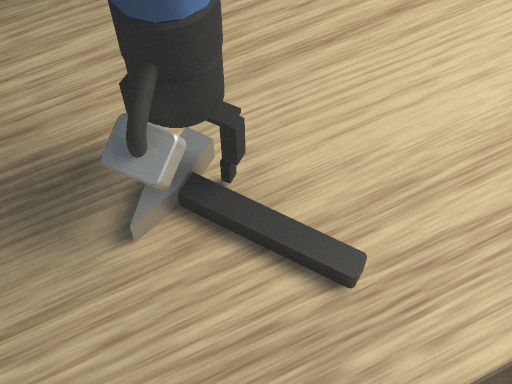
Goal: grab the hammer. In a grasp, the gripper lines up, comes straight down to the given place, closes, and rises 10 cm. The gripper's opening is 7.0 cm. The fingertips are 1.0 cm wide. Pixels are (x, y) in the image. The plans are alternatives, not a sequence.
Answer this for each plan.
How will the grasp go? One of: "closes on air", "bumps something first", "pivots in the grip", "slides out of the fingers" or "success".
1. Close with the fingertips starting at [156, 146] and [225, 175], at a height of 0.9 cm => success
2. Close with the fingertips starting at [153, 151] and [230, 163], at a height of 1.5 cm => pivots in the grip
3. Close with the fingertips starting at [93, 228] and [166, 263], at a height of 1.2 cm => closes on air
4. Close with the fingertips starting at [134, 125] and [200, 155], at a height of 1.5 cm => bumps something first
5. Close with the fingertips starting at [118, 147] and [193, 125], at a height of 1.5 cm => closes on air
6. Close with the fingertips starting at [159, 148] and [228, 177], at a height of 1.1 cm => success
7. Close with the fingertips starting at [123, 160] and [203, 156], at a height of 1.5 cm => bumps something first
